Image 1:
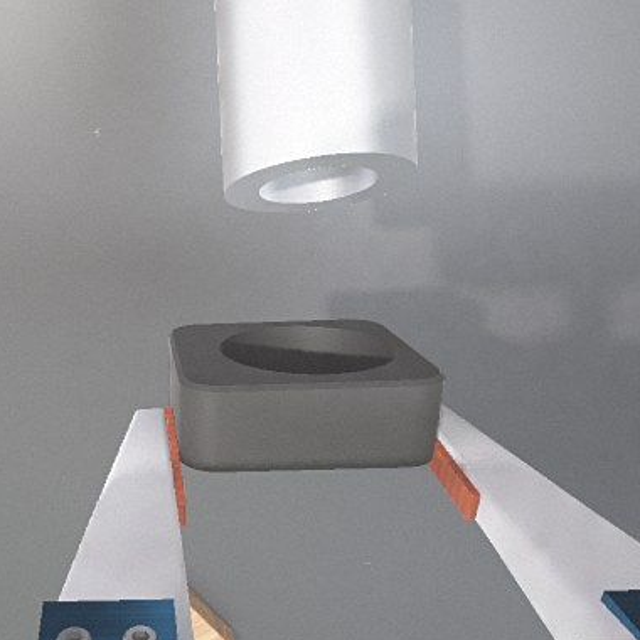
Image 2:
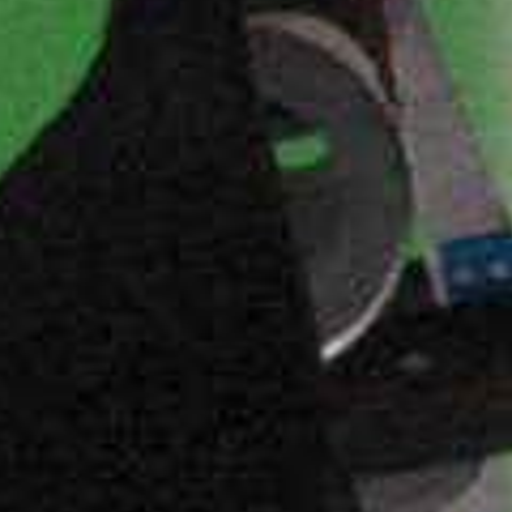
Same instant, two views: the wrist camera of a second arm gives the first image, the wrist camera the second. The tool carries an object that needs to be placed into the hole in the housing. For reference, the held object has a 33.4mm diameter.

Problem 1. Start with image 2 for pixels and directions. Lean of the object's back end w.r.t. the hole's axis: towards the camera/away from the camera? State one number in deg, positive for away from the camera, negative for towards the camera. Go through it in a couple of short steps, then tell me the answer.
Tip at [286, 108]
30 mm back along its center line: [277, 123]
If it were straight, that would be at [296, 191]
The difference has a component of 63.4 px towards the camera
At about 5.82 px/mm, that's 63.4 / 5.82 = 10.9 mm
Its back end leans asin(10.9 / 30) = 21° that way, so its tip points away from the camera
Answer: -21

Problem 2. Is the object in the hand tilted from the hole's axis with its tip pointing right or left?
Right
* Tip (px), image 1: [317, 186]
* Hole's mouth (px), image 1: [306, 347]
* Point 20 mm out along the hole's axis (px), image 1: [313, 243]
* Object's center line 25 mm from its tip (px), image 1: [311, 45]
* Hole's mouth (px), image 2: [278, 42]
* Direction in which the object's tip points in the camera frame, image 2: [0.10, 0.00, 1.00]
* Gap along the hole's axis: 30.1 mm
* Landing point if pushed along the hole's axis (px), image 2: [278, 42]
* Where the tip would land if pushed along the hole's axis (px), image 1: [306, 347]

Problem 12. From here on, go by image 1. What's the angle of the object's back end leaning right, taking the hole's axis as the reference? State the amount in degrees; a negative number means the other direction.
-6
